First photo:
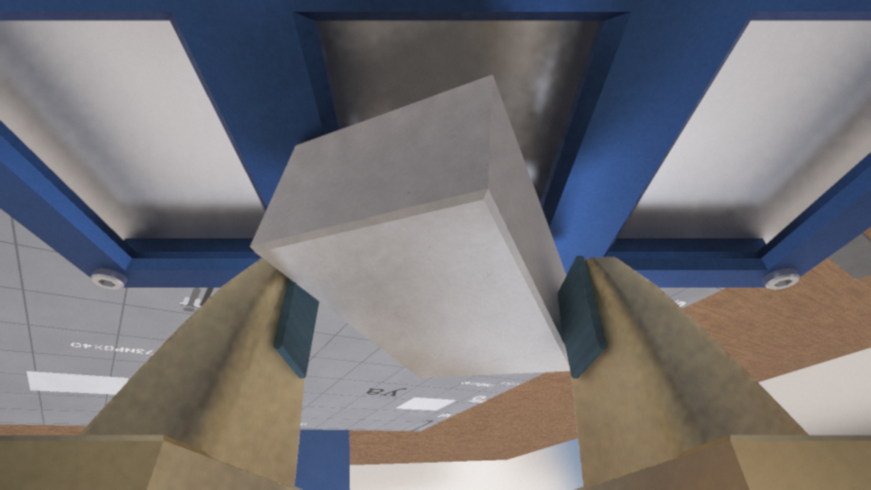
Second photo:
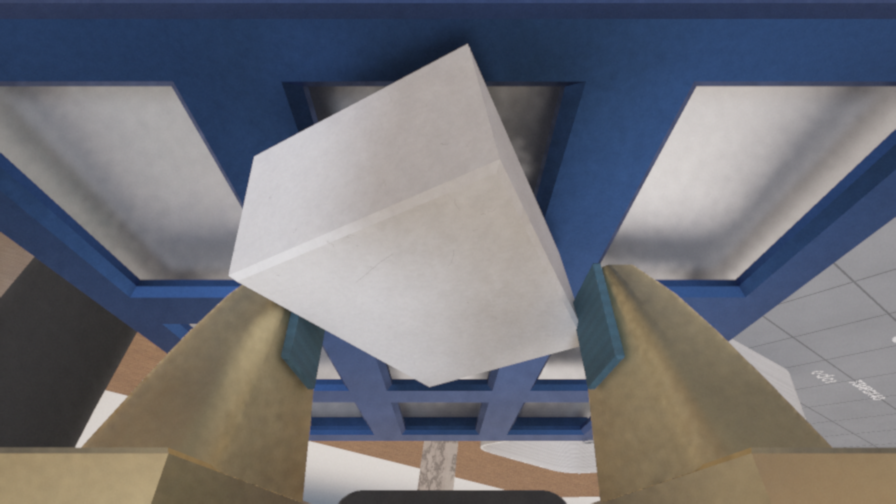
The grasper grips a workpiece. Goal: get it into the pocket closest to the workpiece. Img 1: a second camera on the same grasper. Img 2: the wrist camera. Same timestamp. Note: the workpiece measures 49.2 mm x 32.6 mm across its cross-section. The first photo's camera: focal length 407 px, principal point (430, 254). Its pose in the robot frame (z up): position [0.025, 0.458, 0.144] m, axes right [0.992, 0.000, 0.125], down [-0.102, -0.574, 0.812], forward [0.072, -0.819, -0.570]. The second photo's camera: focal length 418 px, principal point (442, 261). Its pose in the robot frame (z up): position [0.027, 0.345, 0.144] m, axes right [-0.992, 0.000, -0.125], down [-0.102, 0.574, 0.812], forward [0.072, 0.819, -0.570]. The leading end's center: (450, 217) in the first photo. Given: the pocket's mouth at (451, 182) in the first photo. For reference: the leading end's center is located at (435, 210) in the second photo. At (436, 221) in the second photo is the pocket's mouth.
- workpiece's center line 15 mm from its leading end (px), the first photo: (443, 286)
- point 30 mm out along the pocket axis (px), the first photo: (458, 341)
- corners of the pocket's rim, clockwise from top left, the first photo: (312, 28), (609, 28), (526, 265), (367, 265)
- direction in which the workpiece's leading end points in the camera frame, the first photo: [0.11, -0.81, 0.57]
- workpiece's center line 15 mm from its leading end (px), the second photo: (445, 283)
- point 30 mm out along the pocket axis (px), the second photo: (434, 375)
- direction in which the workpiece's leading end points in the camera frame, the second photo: [-0.11, -0.81, 0.57]
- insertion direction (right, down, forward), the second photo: [0.00, -0.82, 0.57]
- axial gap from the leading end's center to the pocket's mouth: 2.9 mm
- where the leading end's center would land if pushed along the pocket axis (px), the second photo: (435, 198)
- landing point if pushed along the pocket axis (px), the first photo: (450, 206)

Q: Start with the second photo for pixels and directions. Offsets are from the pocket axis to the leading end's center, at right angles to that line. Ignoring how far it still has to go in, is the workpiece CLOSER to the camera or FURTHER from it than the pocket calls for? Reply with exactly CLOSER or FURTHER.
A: CLOSER

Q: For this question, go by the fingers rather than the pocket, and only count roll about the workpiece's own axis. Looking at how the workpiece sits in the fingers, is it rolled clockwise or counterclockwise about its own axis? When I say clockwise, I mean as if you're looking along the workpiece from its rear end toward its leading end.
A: counterclockwise

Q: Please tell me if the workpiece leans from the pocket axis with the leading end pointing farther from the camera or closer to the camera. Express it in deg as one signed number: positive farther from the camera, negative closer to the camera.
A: 0

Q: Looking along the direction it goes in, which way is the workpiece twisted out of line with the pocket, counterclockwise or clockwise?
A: It's twisted 26° counterclockwise out of line.

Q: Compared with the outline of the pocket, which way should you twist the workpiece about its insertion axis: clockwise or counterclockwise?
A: Twist it clockwise.

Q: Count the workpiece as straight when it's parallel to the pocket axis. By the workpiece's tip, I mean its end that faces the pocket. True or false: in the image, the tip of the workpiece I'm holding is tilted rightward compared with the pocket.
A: False

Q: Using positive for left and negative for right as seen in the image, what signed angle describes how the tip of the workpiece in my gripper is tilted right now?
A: 6°
